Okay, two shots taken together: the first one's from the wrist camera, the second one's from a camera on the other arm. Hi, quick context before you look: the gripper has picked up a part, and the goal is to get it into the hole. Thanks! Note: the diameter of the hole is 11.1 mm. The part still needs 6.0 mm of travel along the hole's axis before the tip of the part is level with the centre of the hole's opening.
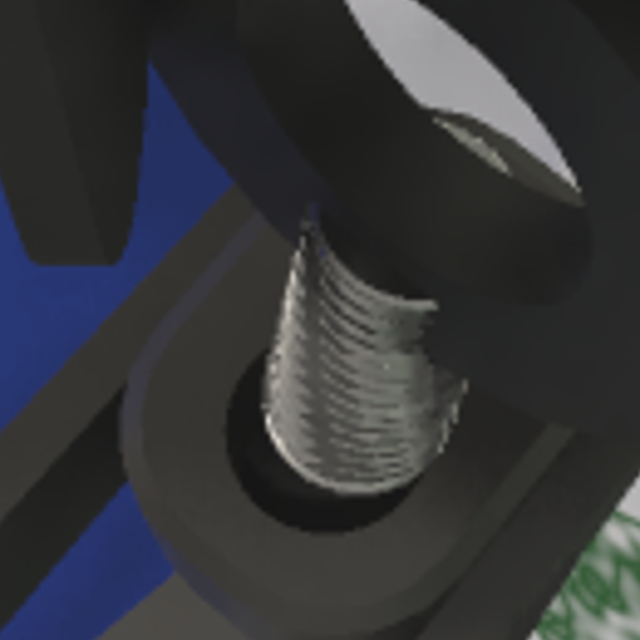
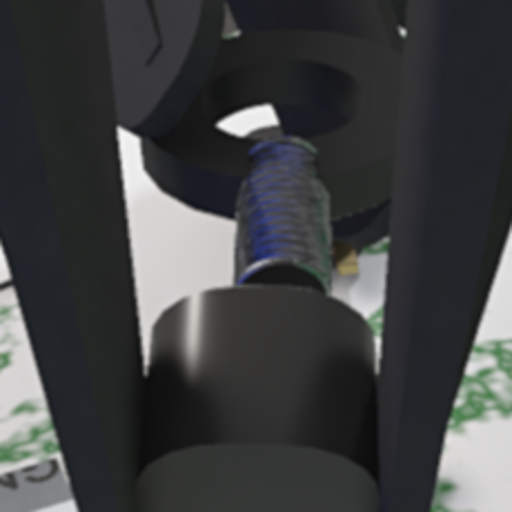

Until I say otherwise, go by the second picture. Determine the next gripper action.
Swing the part's rear end 13.4 degrees toward the camera, pivoting on its tip. Move the part 1.3 mm left and 0.9 mm toward the camera. Then slide it straight in.
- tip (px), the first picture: (356, 407)
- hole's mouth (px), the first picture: (328, 429)
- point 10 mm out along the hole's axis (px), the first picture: (323, 390)
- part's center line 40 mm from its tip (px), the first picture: (474, 21)
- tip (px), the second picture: (282, 301)
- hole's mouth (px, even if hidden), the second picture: (267, 344)
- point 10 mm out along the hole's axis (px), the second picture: (270, 264)
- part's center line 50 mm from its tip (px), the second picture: (284, 58)
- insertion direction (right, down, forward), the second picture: [-0.04, 0.84, -0.55]
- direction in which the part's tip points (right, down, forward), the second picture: [-0.03, 0.69, -0.73]
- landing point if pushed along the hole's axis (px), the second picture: (280, 351)
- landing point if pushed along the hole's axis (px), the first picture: (357, 430)
